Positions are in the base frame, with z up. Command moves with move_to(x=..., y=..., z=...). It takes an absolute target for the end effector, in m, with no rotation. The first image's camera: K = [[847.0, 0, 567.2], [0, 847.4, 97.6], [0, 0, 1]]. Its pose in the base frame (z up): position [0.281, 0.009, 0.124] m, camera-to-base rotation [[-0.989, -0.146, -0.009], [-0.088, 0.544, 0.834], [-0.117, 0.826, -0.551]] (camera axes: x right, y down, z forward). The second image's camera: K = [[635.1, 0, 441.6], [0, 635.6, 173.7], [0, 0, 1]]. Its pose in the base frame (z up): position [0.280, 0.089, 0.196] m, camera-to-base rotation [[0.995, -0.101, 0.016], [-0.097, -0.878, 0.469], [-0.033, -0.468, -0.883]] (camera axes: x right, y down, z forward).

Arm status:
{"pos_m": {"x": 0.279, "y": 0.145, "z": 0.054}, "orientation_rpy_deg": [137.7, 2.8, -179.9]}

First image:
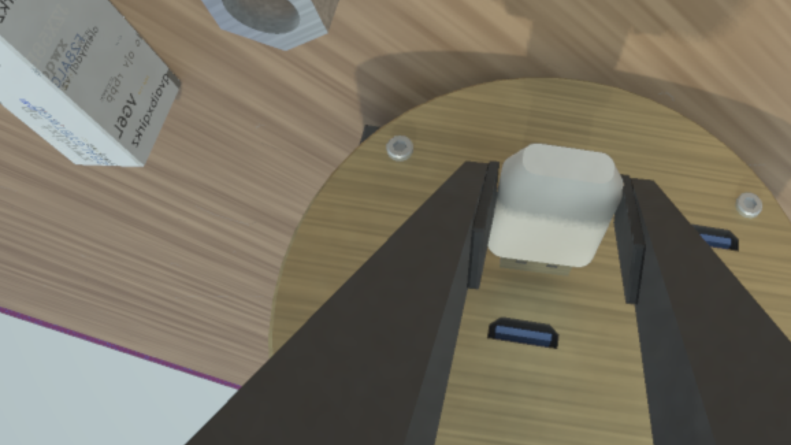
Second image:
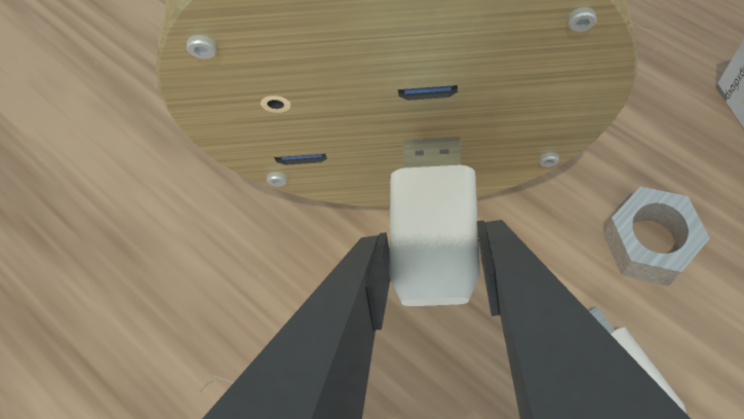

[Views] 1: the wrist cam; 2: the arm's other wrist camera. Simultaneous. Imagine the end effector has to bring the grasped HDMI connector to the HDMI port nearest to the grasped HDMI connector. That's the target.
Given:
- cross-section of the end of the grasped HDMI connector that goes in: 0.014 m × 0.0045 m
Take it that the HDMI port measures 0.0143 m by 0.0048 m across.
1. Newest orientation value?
[137.7, 2.8, -179.9]
